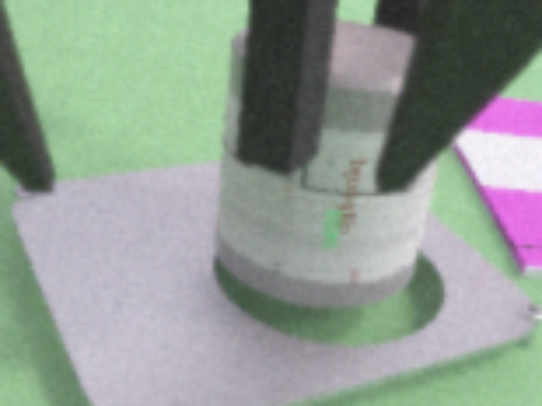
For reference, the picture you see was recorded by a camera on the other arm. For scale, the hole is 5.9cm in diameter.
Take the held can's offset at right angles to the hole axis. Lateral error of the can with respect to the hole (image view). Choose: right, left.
Left

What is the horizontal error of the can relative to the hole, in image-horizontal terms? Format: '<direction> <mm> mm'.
left 4.8 mm

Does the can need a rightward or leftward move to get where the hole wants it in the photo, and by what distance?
Rightward, 4.8 mm
